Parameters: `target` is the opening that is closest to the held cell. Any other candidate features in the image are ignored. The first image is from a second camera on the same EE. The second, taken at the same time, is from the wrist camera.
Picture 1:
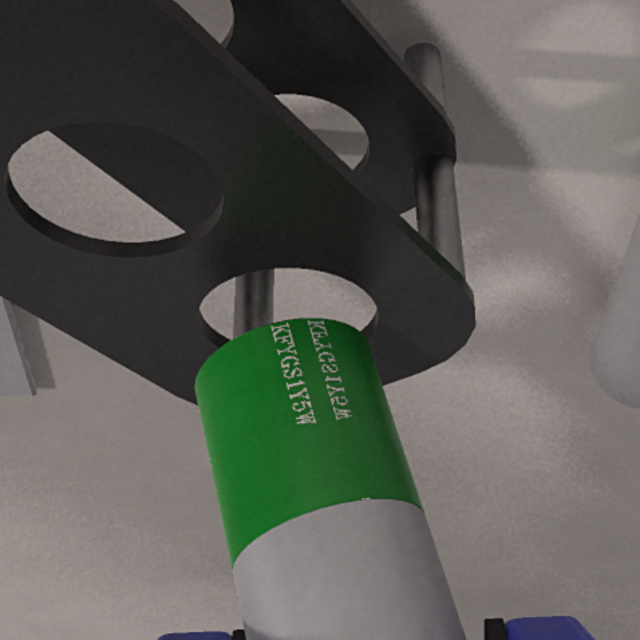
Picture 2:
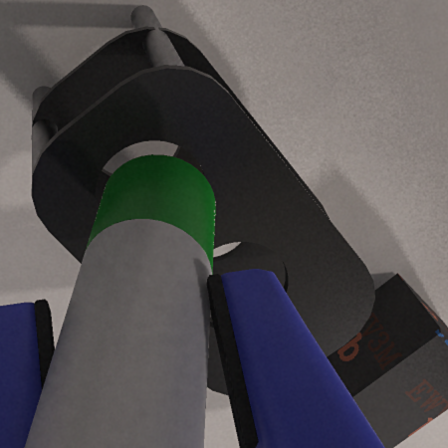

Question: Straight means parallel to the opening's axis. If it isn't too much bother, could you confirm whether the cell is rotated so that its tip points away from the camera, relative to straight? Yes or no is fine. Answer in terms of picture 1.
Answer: Yes

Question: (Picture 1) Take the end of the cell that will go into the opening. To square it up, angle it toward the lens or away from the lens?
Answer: Toward the lens

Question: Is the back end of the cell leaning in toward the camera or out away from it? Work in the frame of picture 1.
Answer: toward

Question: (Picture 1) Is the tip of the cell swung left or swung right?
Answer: It's swung left.

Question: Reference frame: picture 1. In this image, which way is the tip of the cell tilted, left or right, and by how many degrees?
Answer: Left, 13 degrees

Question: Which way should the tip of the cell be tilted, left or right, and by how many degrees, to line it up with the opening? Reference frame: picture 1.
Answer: Right, 13 degrees

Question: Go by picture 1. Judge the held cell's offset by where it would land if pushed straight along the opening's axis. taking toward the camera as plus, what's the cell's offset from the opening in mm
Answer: -0.6 mm
